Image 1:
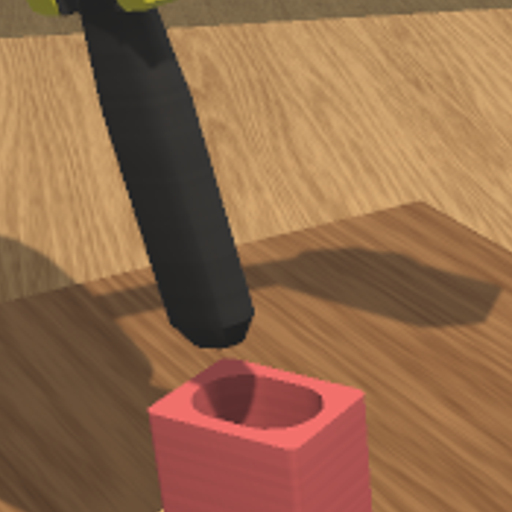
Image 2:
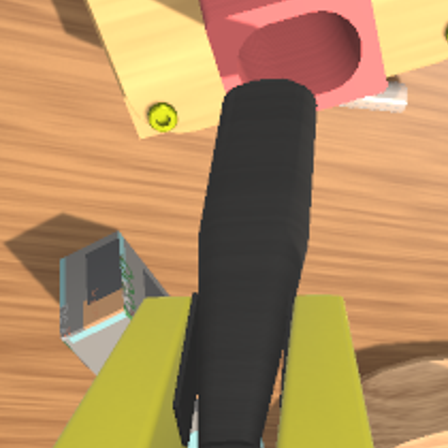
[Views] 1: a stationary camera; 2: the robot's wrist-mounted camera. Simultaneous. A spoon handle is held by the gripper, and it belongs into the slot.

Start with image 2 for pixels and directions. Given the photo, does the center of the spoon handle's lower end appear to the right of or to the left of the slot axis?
Left
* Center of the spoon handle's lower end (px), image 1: (219, 341)
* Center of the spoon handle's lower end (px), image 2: (271, 93)
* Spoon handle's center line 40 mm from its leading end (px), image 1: (138, 75)
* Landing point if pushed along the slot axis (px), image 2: (263, 67)
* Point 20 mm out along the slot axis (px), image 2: (322, 121)
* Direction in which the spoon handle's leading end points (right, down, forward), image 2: [-0.01, -0.73, 0.68]
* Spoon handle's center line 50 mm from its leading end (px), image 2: (245, 309)

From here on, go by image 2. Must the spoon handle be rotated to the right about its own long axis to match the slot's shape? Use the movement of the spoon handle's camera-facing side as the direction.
No

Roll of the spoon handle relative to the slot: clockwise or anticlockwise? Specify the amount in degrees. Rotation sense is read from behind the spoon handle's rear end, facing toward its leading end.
Clockwise, 7°
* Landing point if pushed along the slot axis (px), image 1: (225, 391)

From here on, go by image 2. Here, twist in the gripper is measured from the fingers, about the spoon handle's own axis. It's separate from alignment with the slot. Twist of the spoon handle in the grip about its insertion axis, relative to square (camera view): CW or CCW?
CCW

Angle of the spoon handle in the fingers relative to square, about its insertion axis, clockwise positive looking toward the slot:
-2°
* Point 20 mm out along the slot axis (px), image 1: (244, 280)

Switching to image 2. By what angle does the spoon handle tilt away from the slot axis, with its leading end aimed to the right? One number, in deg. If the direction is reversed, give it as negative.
12

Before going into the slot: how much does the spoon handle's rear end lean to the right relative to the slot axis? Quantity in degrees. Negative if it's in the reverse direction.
-12
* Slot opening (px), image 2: (300, 58)
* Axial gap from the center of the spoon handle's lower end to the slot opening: 9 mm
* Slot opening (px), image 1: (257, 401)

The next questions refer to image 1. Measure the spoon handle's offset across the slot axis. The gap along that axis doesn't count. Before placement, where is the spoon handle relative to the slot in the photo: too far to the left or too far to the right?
It's too far to the left.

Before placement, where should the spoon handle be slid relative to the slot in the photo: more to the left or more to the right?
It should be slid more to the right.

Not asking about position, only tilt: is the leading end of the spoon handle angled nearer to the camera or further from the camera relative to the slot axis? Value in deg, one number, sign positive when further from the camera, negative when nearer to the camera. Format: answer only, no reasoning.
-8

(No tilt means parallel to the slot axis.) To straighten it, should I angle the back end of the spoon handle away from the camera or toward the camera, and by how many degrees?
Toward the camera, 8 degrees
